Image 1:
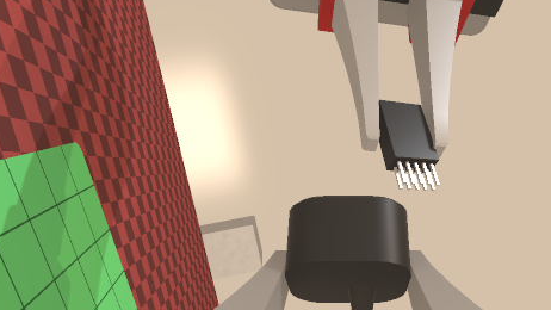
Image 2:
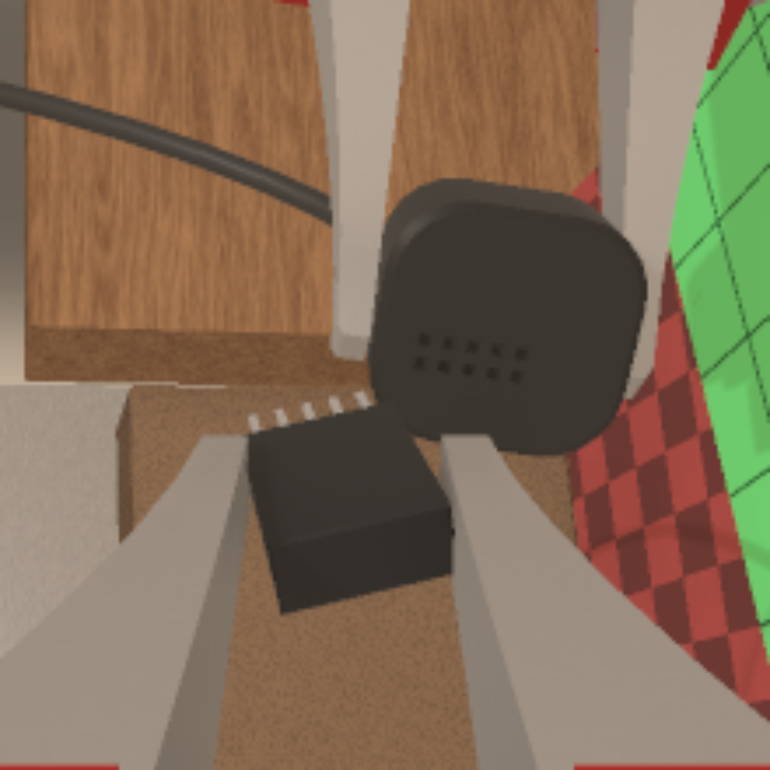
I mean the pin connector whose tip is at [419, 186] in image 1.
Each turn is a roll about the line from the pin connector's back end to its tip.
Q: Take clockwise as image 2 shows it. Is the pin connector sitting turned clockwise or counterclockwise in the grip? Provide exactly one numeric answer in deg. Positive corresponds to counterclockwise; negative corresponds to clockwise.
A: 10
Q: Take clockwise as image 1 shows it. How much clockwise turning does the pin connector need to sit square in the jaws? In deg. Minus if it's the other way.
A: -10
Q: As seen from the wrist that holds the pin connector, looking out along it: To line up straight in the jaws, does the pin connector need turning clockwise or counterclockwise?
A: Clockwise
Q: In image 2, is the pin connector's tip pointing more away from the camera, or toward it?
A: Away
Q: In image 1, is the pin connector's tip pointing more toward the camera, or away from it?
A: Toward
